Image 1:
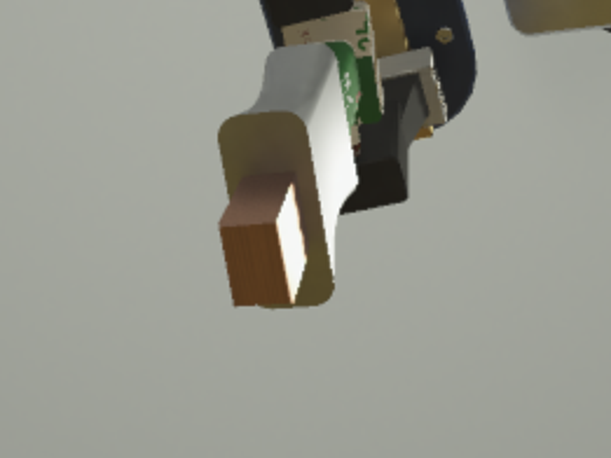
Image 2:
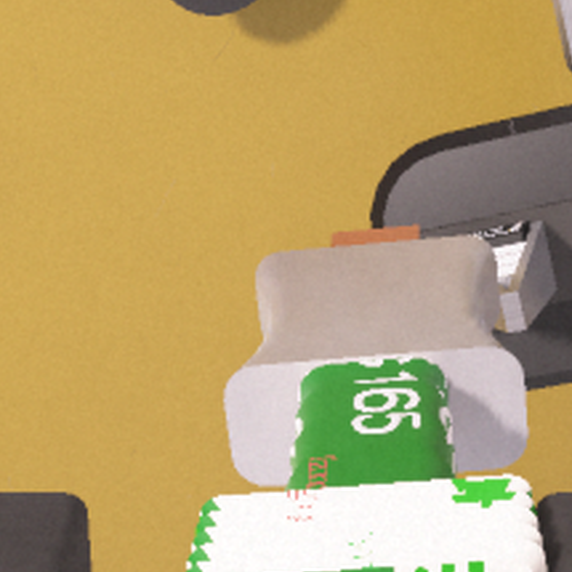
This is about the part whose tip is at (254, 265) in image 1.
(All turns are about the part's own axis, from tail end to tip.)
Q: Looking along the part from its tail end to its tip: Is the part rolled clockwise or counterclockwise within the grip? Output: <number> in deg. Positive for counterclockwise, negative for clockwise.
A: 6
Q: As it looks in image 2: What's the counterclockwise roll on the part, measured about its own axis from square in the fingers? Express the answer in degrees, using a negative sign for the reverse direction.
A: 6
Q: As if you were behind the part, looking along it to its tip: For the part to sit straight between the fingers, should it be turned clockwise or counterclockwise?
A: clockwise
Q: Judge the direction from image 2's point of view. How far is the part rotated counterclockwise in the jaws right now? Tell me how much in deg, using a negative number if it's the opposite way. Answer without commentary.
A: 6
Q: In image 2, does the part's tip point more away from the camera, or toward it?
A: away
